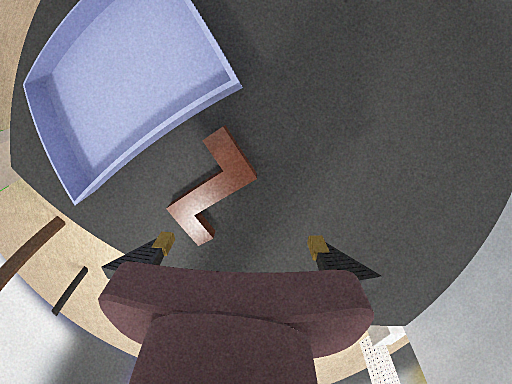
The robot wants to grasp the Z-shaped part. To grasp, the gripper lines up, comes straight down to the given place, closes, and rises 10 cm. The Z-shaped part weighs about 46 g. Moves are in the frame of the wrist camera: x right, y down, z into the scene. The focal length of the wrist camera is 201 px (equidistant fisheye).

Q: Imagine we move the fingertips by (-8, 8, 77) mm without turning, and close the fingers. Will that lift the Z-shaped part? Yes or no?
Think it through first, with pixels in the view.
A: Open fingertips: (195, 228) and (282, 230)
Their height above the table: 4 mm
Way in: a finger hits the Z-shaped part at (191, 230).
Answer: No
